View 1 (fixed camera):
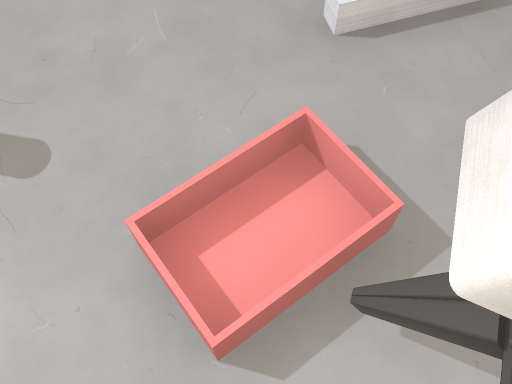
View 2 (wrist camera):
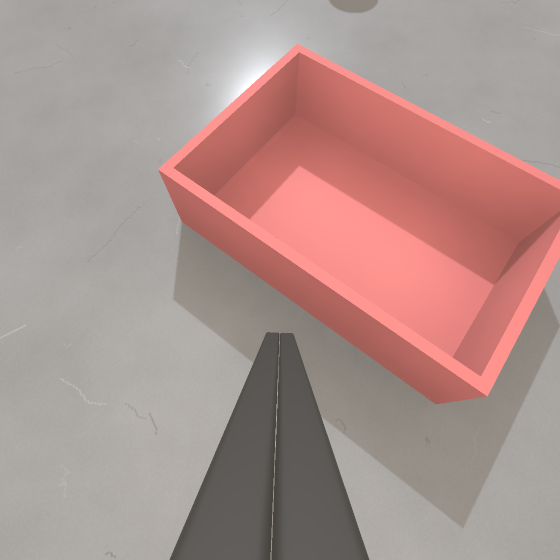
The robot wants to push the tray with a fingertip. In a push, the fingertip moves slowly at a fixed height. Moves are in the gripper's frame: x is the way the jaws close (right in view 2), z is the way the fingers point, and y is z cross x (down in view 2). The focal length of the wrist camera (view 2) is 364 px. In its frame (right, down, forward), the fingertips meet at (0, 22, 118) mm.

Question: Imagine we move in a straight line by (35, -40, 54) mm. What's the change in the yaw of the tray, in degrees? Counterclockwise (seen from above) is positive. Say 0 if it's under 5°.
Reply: 0

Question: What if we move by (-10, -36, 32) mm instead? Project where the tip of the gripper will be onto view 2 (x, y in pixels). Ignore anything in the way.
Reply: (255, 206)

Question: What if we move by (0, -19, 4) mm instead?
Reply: (281, 291)

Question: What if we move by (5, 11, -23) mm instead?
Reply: (293, 430)

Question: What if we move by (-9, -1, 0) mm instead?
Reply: (250, 343)
